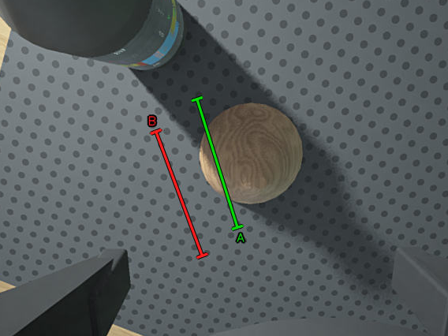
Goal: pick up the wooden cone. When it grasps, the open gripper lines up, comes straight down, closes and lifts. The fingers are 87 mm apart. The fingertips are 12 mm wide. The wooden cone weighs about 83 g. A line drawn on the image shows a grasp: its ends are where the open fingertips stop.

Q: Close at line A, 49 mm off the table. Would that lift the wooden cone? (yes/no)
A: no
